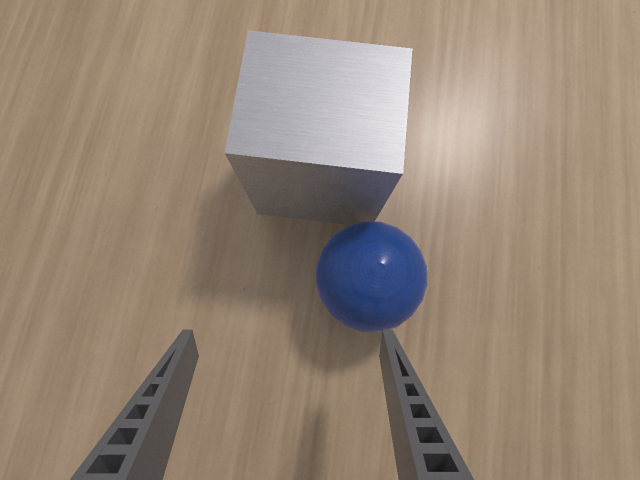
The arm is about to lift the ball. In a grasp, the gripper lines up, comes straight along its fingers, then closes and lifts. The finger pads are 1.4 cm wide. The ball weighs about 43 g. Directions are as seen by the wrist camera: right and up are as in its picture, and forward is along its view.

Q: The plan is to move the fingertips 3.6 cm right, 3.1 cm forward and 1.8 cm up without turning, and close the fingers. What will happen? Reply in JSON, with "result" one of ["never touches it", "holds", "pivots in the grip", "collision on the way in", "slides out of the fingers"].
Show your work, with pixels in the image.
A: Open fingertips: [296, 285] and [447, 285]
Their height above the table: 2.9 cm
Way in: clear.
The fingers overlap it by 2.0 cm from their tips.
Width at the pads: 4.9 cm
Once gripped, the pads press on it about 15° from head-on.
Weight: about 43 g
Center of mass: [370, 276]
The pads can hold that.
Answer: {"result": "holds"}

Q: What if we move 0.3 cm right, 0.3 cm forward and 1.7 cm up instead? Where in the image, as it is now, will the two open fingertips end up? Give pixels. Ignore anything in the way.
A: [207, 294] and [388, 294]
